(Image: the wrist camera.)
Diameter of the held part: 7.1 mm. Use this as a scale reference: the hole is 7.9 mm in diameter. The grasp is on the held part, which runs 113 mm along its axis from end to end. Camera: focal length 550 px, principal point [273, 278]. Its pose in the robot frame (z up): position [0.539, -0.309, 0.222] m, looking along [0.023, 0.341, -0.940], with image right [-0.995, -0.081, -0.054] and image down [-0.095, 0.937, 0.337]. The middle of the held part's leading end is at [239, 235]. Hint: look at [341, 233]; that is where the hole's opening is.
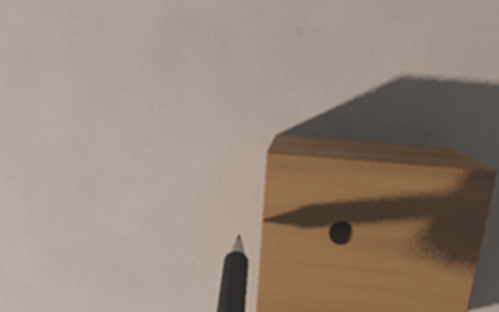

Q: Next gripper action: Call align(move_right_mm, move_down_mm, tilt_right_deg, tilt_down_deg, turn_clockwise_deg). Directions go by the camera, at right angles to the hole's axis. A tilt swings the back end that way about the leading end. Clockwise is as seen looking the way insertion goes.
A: align(31.0, 0.9, -3, -15, 0)
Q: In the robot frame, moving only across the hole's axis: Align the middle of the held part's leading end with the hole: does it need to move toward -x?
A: yes
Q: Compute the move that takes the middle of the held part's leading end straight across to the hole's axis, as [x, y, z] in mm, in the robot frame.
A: [-31.0, -1.6, 0.0]
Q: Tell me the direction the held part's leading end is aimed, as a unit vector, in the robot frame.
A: [0.07, -0.26, -0.96]
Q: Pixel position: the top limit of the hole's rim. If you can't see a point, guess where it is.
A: [341, 220]
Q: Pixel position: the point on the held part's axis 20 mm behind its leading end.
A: [235, 273]
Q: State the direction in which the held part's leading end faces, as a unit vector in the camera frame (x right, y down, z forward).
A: [0.00, -0.58, 0.82]
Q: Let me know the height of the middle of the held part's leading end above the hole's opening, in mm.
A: 7.8
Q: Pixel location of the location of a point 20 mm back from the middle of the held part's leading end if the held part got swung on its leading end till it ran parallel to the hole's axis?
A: [230, 255]
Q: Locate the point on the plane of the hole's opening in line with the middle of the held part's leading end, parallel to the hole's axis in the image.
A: [241, 228]
